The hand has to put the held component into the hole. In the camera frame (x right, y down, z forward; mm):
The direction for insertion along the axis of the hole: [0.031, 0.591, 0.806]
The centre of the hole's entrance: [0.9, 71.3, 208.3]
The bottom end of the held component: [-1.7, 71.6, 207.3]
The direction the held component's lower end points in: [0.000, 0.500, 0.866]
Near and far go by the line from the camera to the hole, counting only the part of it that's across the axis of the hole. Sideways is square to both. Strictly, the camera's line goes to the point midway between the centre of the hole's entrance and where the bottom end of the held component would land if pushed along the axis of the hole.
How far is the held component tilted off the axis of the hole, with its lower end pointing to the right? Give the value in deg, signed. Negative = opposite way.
-1
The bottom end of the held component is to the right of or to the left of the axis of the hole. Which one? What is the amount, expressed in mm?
left, 2.7 mm
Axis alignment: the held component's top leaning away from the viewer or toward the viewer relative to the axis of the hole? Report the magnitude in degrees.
toward, 6 degrees
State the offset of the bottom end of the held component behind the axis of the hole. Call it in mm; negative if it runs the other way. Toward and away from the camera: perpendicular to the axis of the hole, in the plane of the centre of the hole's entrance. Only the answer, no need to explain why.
-0.6
